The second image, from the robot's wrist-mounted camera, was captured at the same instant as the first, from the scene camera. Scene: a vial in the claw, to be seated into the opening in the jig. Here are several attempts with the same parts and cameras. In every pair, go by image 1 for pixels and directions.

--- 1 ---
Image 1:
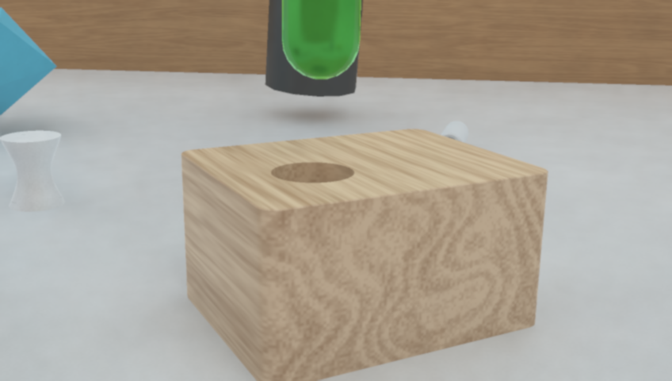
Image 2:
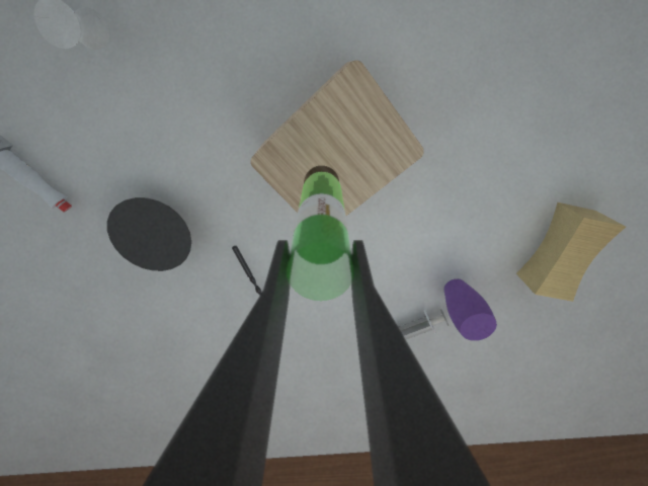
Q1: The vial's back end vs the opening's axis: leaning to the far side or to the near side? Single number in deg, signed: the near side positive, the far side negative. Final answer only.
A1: -2
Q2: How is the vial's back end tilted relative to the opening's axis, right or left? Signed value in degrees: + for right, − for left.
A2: 0
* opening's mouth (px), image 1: (312, 172)
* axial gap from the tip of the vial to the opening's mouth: 0.0264 m

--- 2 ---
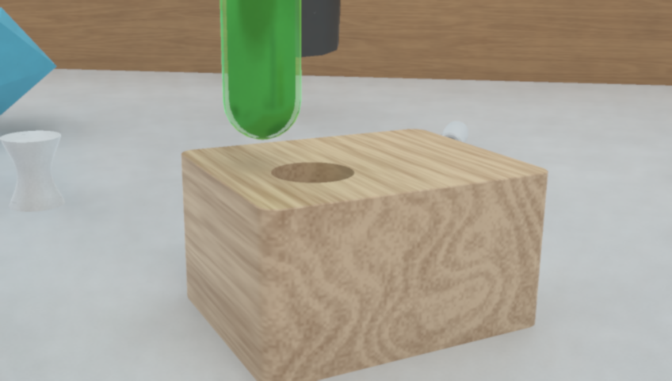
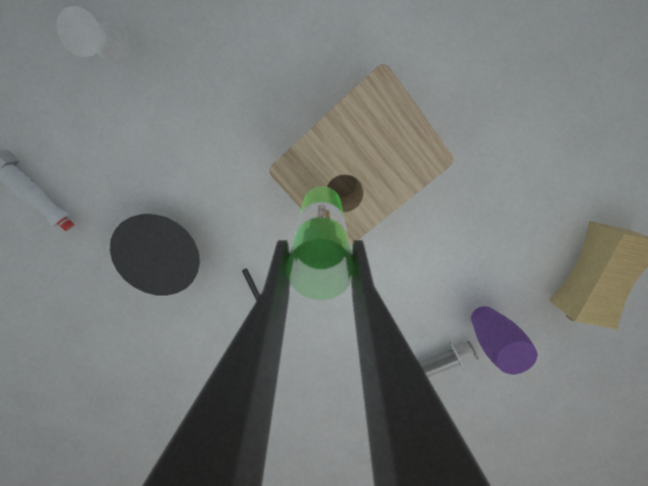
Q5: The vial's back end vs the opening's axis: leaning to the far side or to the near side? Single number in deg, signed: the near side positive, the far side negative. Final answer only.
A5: 0
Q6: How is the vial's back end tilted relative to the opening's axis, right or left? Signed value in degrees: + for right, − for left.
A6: 0
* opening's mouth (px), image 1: (312, 172)
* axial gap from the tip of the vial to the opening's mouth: 0.0097 m

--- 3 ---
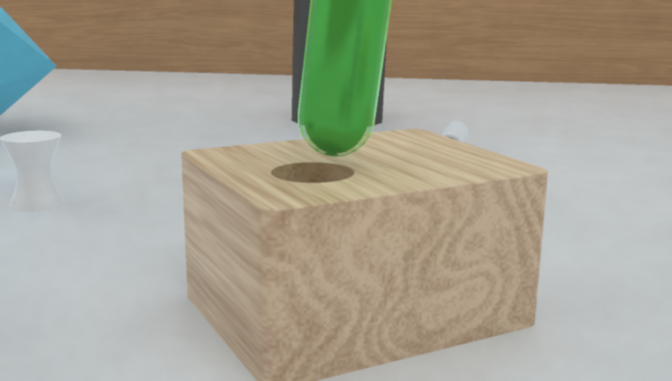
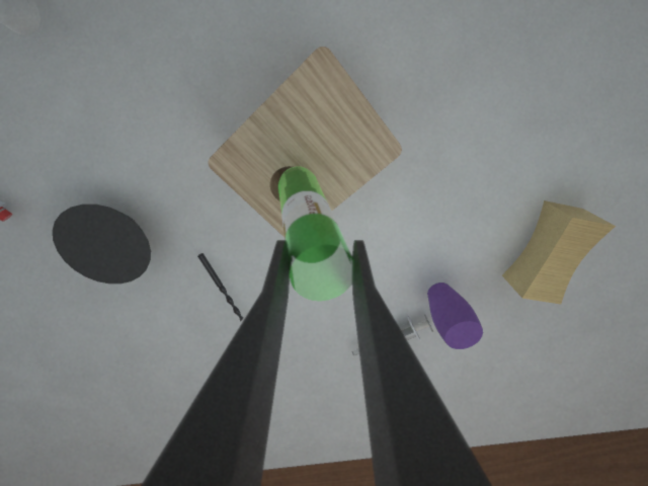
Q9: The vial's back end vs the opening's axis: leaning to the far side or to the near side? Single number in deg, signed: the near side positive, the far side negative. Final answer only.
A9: 1
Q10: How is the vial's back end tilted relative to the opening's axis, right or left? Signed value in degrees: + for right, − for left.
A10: 7
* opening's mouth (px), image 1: (312, 172)
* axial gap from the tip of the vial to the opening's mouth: 0.0044 m

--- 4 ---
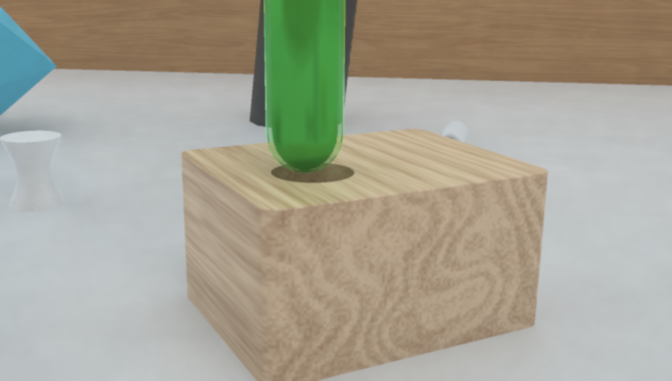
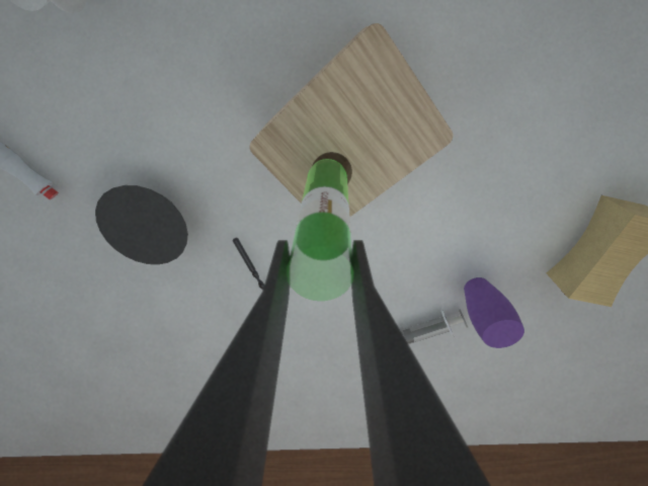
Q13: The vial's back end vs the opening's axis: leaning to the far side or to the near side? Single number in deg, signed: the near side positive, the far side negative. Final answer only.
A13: 0
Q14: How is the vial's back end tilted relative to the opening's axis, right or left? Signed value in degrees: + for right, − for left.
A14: 0
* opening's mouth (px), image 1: (312, 172)
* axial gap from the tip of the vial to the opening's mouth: 0.0002 m

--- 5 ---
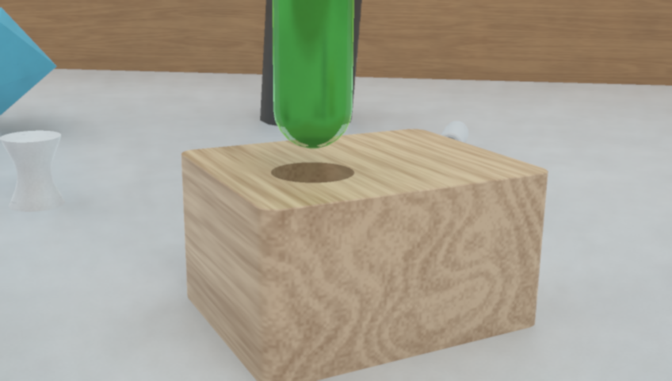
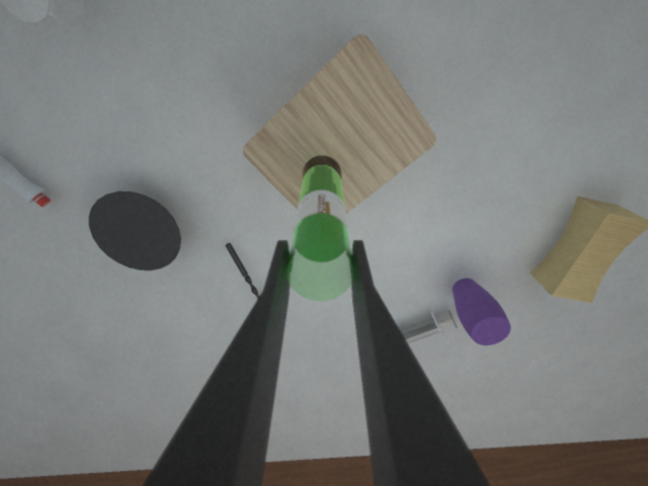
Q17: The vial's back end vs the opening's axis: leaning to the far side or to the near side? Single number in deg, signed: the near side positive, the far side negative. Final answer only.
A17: 0
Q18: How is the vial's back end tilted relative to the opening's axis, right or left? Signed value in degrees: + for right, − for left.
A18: 0
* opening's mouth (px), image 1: (312, 172)
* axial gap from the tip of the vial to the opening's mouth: 0.0074 m
